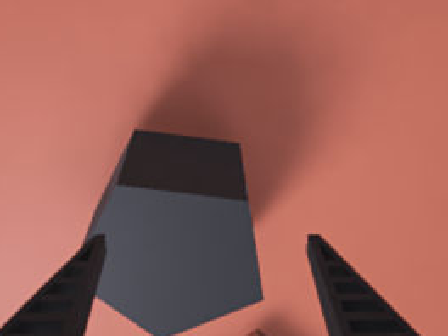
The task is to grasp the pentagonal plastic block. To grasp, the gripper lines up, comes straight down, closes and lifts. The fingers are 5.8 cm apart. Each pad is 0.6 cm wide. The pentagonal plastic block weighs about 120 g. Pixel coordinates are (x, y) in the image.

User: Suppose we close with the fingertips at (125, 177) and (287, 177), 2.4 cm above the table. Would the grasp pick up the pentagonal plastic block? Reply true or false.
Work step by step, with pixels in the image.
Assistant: Way in: a finger hits the pentagonal plastic block at (108, 211).
Answer: false
